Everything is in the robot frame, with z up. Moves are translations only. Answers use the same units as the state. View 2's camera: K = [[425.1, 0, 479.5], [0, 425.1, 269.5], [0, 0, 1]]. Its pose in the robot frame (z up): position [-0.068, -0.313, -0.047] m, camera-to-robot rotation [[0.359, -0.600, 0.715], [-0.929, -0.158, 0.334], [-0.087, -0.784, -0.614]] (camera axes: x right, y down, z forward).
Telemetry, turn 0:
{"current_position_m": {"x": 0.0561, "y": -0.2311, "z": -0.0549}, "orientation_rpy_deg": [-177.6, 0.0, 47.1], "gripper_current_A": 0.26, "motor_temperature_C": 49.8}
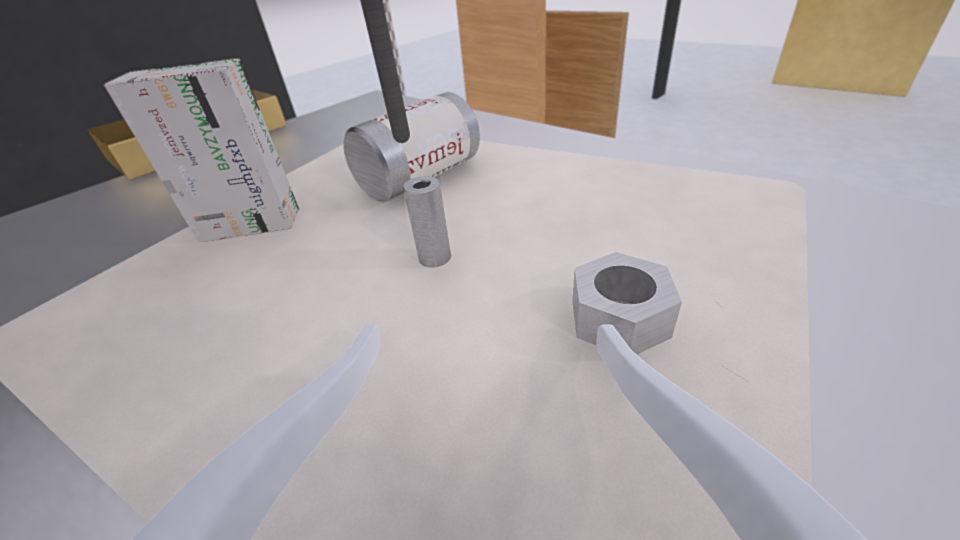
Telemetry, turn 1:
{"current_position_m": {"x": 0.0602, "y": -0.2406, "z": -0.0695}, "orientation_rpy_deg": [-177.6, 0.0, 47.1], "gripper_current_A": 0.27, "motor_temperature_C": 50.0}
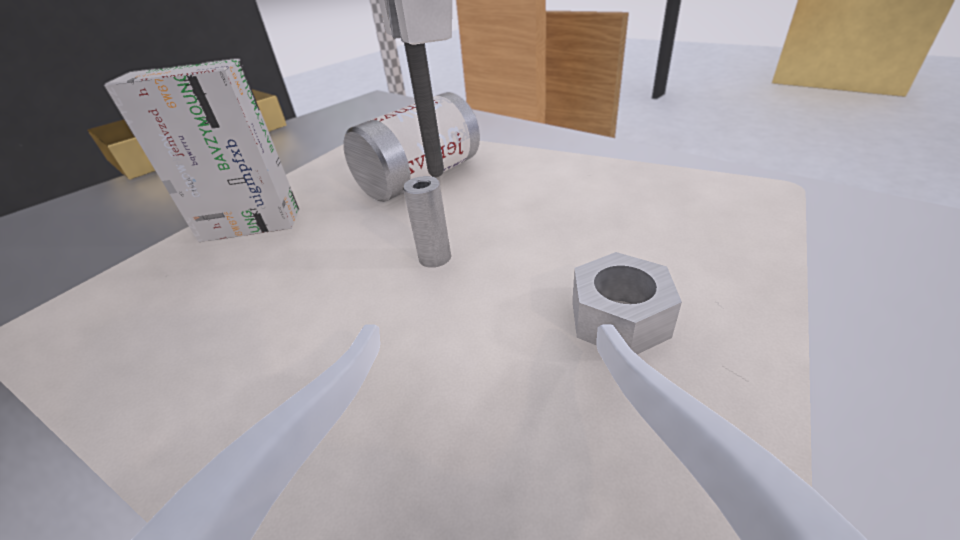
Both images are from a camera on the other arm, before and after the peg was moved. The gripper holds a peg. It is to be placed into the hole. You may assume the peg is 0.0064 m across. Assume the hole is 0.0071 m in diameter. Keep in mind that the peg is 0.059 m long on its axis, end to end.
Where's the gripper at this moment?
{"x": 0.0602, "y": -0.2406, "z": -0.0695}
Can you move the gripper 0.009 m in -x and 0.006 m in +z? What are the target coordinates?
{"x": 0.0512, "y": -0.2406, "z": -0.0635}
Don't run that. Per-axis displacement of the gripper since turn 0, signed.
{"x": 0.0041, "y": -0.0095, "z": -0.0146}
